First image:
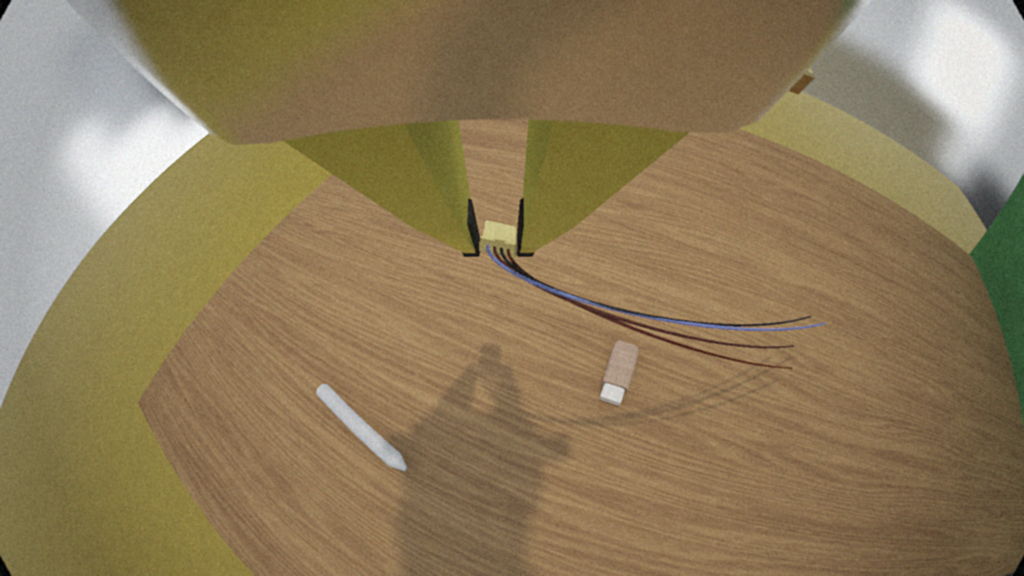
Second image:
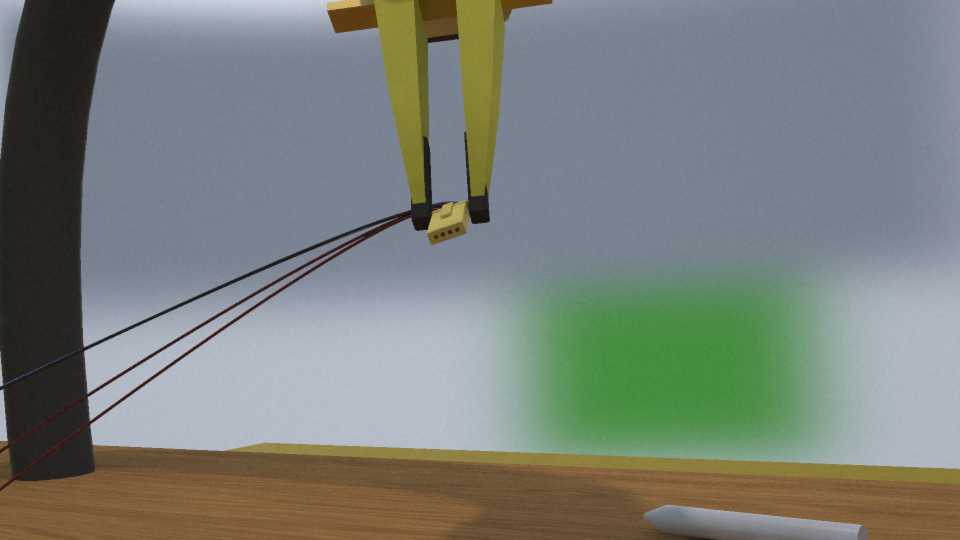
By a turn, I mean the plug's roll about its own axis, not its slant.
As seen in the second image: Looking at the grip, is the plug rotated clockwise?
no
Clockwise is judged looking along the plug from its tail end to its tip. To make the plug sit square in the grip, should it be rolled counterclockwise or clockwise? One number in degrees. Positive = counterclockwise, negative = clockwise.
13
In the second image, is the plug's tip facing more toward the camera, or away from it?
toward
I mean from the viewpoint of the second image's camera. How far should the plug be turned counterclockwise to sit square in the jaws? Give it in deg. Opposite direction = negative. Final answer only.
-13
